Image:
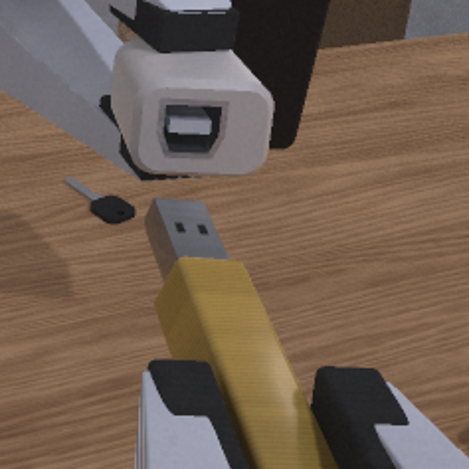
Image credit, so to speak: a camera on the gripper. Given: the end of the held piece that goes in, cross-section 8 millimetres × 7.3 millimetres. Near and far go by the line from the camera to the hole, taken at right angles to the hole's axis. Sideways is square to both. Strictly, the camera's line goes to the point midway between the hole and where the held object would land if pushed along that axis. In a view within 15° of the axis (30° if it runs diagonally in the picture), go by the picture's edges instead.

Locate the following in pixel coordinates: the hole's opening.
(191, 129)

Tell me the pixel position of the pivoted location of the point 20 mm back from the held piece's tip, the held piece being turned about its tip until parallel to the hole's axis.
(205, 295)

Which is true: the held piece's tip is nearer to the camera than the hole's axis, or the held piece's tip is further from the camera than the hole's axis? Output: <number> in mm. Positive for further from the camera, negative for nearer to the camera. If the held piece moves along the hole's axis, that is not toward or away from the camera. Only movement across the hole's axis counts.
8.1

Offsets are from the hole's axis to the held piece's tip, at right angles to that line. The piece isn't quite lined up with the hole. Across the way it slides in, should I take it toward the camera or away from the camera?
toward

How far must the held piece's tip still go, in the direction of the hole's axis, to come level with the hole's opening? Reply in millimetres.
6.1 mm

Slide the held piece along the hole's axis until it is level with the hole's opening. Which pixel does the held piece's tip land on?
(161, 195)

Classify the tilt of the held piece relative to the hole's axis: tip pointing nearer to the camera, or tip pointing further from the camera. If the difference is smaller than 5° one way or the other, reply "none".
Nearer

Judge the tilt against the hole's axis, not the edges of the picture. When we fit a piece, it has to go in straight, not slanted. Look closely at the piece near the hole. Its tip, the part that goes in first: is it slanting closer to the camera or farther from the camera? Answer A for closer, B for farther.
A

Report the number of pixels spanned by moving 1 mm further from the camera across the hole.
5.9

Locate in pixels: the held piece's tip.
(170, 215)

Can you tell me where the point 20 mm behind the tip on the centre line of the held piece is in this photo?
(217, 333)

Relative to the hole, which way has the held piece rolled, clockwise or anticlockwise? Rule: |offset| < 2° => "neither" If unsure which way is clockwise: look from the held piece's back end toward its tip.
Clockwise

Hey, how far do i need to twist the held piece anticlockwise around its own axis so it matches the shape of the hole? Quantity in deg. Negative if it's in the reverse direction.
10

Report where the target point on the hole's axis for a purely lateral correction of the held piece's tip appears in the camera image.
(201, 146)
